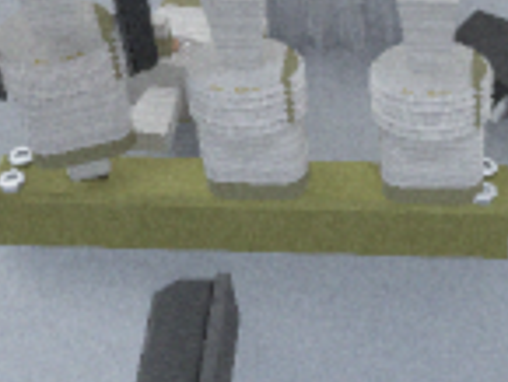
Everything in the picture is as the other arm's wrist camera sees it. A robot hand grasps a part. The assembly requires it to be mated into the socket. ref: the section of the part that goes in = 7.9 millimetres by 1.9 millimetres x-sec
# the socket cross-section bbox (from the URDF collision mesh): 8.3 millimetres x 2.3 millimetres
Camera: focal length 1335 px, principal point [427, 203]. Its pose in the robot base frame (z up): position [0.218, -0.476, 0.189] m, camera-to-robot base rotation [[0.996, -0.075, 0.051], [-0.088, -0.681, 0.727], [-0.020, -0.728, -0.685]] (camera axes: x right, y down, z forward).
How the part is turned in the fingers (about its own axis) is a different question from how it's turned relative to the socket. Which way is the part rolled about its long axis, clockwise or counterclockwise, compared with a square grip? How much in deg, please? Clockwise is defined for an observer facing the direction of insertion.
Unclear from this view: probably between 12 degrees clockwise and 20 degrees counterclockwise. A closer look or another angle would help.

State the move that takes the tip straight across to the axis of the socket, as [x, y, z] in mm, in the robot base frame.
[-0.9, 1.4, 0.0]

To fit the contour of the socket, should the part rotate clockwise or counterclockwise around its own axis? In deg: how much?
Can't tell exactly from this view: probably between 40 degrees clockwise and 9 degrees clockwise. I'd look again from closer, or from another side.

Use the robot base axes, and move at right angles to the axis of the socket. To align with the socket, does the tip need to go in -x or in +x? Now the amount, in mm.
-x, 1 mm

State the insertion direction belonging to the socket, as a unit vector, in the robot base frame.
[0.00, 0.00, -1.00]

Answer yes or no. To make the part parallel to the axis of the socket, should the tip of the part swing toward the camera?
Yes

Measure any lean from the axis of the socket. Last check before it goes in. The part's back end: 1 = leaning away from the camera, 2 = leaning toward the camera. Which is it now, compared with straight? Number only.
2

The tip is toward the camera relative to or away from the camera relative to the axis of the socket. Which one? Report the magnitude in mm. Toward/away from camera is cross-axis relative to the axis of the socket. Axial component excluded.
Toward, 2 mm

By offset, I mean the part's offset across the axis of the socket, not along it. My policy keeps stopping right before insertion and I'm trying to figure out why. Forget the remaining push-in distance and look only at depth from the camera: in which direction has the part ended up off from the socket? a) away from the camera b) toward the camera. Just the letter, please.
b

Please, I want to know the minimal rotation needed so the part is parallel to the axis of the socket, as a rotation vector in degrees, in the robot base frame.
[-7, -2, 0]
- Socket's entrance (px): [88, 175]
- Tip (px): [90, 173]
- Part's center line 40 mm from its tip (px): [52, 19]
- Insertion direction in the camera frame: [0.02, 0.73, 0.68]
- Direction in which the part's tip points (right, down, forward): [-0.03, 0.65, 0.76]
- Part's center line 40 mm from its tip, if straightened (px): [46, 3]
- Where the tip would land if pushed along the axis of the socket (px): [92, 179]
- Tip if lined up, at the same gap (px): [86, 169]
